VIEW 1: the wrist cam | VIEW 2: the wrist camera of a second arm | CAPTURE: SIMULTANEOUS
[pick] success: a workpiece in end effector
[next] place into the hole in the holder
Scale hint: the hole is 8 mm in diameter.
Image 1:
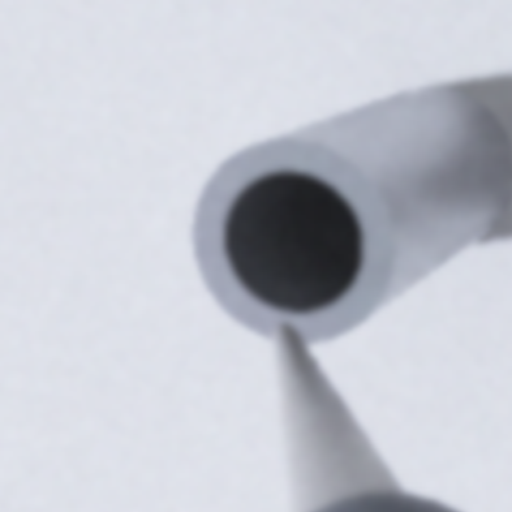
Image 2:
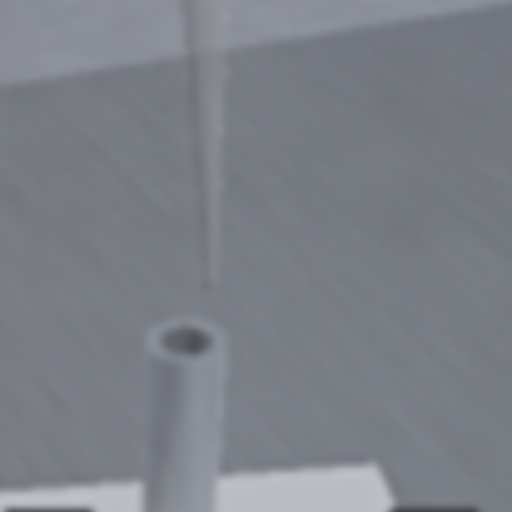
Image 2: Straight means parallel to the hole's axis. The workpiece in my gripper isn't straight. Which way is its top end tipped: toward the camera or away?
Away from the camera.
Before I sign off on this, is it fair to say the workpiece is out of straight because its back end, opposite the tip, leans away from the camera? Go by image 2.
Yes
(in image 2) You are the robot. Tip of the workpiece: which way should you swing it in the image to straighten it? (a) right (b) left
b
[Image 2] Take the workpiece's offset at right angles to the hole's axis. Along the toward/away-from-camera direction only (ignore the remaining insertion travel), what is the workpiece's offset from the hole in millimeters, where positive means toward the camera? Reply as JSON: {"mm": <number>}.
{"mm": -3.4}
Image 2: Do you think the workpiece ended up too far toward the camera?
No
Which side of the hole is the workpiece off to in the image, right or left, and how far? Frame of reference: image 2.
Right, 2.9 mm
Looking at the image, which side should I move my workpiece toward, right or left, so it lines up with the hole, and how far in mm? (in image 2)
Left, 2.9 mm
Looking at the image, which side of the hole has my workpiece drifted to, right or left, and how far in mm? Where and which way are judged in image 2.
Right, 2.9 mm
